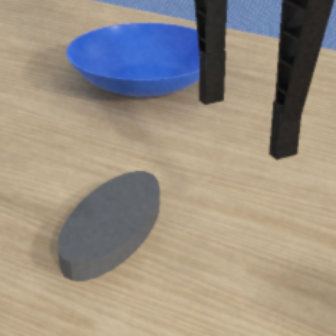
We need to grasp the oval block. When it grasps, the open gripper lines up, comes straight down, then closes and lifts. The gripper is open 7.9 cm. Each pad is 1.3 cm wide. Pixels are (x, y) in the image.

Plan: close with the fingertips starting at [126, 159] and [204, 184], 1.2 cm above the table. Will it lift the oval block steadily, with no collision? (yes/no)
no
